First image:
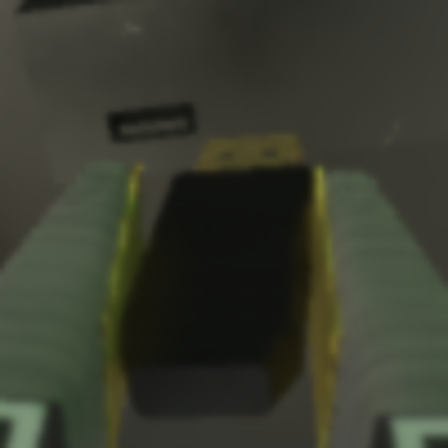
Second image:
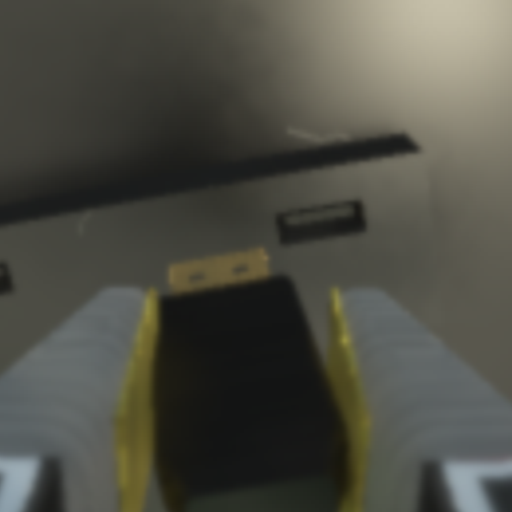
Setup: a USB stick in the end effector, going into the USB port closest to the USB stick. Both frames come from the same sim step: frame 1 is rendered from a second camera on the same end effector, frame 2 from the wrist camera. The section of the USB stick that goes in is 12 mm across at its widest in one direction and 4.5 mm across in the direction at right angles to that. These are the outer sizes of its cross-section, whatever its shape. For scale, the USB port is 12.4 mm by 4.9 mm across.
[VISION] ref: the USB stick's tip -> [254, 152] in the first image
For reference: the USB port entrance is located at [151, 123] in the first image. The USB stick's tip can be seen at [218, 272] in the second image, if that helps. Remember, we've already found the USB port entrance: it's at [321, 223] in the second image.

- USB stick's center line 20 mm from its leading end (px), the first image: [237, 227]
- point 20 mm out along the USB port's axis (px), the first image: [135, 194]
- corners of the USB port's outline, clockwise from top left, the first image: [104, 113], [192, 102], [198, 134], [111, 144]
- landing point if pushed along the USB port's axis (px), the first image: [254, 109]
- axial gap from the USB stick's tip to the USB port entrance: 12.8 mm
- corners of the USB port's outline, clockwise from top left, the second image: [274, 213], [362, 198], [367, 232], [280, 246]
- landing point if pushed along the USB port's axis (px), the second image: [220, 241]
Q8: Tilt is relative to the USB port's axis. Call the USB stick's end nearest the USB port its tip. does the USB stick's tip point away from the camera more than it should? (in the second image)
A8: no
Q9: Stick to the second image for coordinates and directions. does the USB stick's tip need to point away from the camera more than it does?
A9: yes
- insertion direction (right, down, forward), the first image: [0.03, -0.40, 0.92]
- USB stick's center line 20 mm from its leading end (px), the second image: [231, 344]
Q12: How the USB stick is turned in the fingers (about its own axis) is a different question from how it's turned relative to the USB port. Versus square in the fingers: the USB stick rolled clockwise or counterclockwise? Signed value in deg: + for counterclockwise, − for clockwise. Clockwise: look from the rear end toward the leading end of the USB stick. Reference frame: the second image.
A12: 9
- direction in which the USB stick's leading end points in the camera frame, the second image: [-0.05, -0.39, 0.92]
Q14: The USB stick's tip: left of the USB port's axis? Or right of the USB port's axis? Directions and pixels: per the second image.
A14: left
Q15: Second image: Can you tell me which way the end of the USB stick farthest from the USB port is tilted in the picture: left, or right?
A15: Right
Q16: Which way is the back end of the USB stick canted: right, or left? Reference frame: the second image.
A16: It's canted right.
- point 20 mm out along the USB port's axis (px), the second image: [336, 271]
